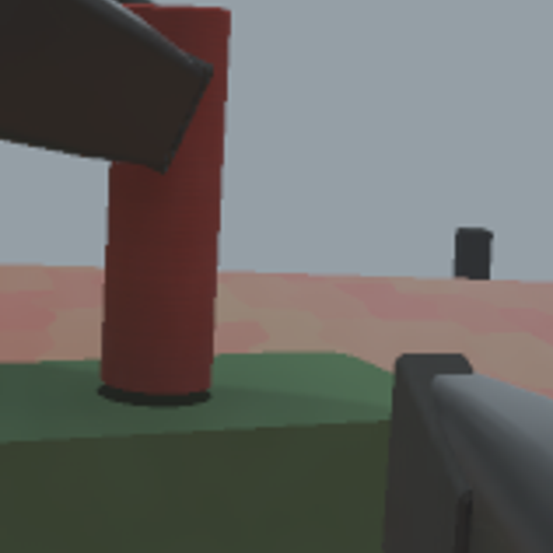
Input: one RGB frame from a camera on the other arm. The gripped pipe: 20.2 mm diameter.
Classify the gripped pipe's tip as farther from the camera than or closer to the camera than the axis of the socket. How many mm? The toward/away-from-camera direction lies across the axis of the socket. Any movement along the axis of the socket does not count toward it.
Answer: Hard to tell from this view: somewhere between 5 mm closer and 7 mm farther. I'd look again from closer, or from another side.
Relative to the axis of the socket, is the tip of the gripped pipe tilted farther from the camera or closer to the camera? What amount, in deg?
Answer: 1° closer
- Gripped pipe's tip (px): (155, 380)
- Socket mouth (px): (154, 393)
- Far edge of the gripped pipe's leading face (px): (156, 369)
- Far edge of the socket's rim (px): (154, 379)
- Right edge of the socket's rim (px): (211, 395)
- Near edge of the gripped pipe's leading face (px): (155, 393)
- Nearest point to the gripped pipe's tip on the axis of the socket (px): (154, 382)
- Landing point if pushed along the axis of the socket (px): (155, 391)
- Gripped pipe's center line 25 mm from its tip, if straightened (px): (161, 243)
